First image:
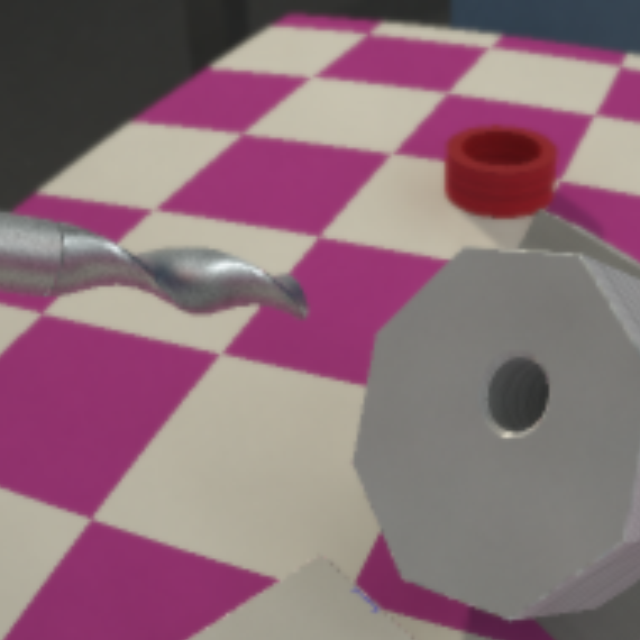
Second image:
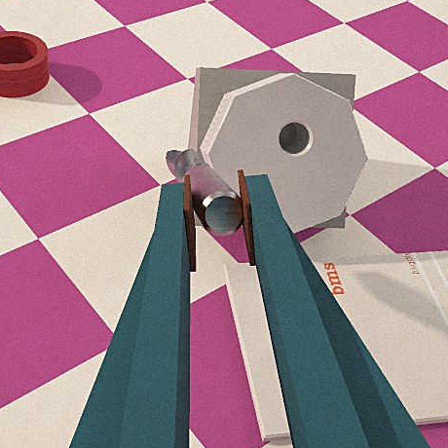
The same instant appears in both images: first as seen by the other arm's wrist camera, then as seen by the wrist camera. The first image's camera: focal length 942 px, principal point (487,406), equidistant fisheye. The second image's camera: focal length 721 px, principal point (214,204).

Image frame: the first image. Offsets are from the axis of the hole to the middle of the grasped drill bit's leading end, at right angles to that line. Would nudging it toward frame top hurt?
Yes
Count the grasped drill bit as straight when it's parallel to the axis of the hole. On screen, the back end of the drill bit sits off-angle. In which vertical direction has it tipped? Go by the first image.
Down
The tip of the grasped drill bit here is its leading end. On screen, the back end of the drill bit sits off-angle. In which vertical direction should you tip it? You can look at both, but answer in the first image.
Up
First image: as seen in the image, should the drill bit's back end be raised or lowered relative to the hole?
it should be raised.
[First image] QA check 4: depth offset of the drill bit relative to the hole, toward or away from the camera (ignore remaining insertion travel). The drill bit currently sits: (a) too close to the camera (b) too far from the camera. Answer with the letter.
b
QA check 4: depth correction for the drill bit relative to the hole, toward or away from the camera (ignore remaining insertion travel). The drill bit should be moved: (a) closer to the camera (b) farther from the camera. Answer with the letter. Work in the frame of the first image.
a
